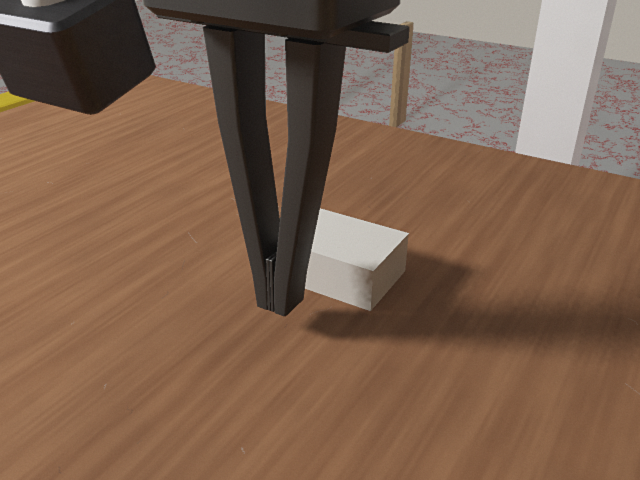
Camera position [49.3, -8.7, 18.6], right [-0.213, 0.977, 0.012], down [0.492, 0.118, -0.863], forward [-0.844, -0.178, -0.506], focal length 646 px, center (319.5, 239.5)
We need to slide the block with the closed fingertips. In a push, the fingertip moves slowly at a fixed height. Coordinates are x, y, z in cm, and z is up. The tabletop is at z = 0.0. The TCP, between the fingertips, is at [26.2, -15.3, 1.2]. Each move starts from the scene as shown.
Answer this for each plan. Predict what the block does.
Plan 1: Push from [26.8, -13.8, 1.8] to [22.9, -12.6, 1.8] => It slides, and turns counterclockwise by about 15° (seen from above).
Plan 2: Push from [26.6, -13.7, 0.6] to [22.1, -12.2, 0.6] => It slides, and turns counterclockwise by about 25° (seen from above).
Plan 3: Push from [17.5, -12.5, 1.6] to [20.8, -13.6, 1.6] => It slides along with almost no turn.
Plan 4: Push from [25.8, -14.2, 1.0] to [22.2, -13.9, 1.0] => It slides along with almost no turn.
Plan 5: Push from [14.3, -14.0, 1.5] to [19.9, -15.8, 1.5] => It slides, and turns counterclockwise by about 25° (seen from above).
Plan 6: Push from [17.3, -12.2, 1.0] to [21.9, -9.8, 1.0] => It slides, and turns clockwise by about 30° (seen from above).
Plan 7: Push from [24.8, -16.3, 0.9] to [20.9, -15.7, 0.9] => It slides, and turns clockwise by about 30° (seen from above).
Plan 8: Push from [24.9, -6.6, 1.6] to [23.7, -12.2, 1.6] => It slides, and turns clockwise by about 10° (seen from above).
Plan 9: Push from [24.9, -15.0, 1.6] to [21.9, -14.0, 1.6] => It slides along with almost no turn.
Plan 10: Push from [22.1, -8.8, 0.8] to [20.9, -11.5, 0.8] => It slides, and turns counterclockwise by about 5° (seen from above).
